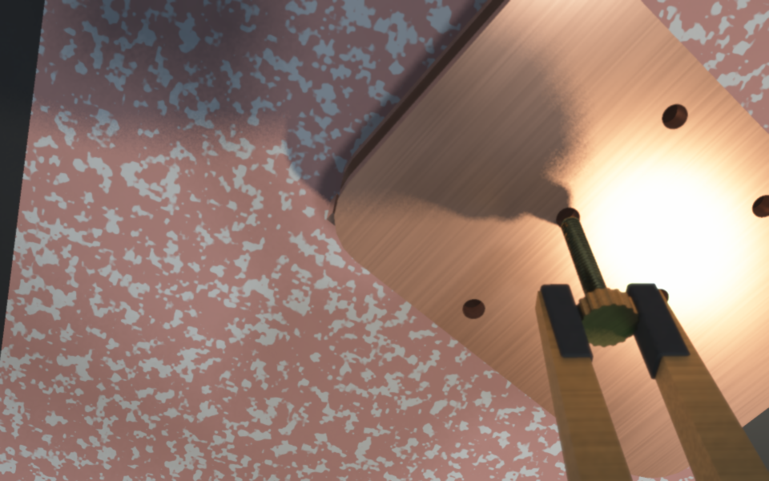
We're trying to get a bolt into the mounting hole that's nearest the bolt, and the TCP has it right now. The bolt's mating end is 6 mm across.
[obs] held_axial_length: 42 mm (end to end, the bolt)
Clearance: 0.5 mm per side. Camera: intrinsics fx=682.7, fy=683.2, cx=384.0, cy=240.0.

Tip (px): (570, 224)
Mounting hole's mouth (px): (568, 218)
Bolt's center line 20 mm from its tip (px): (587, 268)
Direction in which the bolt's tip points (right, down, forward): [0.00, -0.60, 0.80]
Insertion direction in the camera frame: [0.01, -0.39, 0.92]
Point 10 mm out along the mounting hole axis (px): (576, 231)
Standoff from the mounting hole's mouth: 2.9 mm
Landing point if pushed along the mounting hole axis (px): (568, 221)
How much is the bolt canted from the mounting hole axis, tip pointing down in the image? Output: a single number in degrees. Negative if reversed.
-14
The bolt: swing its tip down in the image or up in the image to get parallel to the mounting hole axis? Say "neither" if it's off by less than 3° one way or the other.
Down
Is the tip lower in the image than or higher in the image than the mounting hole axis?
Lower
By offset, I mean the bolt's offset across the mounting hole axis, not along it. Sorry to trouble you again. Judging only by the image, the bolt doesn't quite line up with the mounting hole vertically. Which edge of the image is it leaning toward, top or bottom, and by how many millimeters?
Bottom, 0.7 mm
